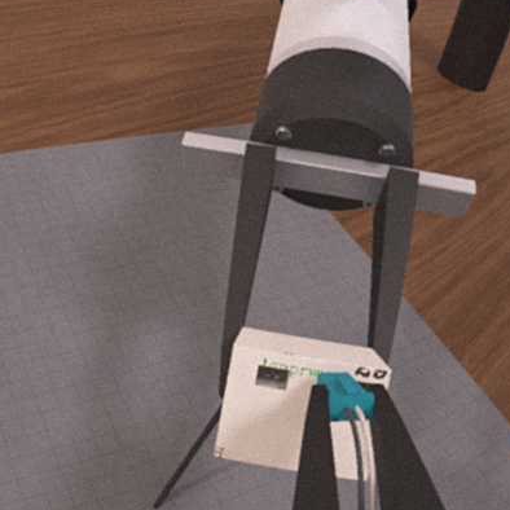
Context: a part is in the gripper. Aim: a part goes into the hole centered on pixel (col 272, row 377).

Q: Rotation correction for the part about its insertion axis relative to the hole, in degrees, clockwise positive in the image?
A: +10
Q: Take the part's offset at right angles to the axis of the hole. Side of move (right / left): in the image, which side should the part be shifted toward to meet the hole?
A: Left
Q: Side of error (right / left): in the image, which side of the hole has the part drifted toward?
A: Right
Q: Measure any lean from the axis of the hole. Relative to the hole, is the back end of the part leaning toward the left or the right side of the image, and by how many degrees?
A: Toward the right side, 5 degrees
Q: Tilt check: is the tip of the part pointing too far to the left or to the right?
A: left
